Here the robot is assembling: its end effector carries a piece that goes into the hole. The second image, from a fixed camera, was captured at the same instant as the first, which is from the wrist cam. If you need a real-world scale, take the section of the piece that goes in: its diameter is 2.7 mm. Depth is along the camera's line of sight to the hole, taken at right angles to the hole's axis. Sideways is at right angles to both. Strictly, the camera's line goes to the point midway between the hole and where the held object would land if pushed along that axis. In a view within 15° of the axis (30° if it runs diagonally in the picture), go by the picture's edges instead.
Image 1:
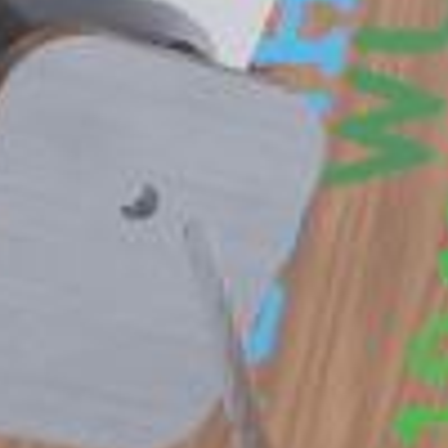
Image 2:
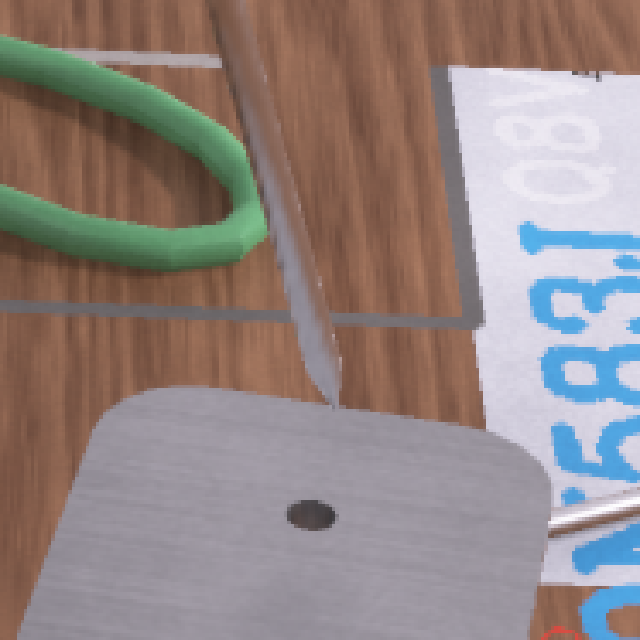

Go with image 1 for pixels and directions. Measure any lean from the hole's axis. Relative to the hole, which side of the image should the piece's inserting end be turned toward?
Left
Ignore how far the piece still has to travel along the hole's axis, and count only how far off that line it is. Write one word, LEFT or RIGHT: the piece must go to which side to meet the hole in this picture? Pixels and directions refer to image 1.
LEFT
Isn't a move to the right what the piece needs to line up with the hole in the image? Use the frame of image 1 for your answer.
No
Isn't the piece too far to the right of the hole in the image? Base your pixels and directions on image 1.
Yes
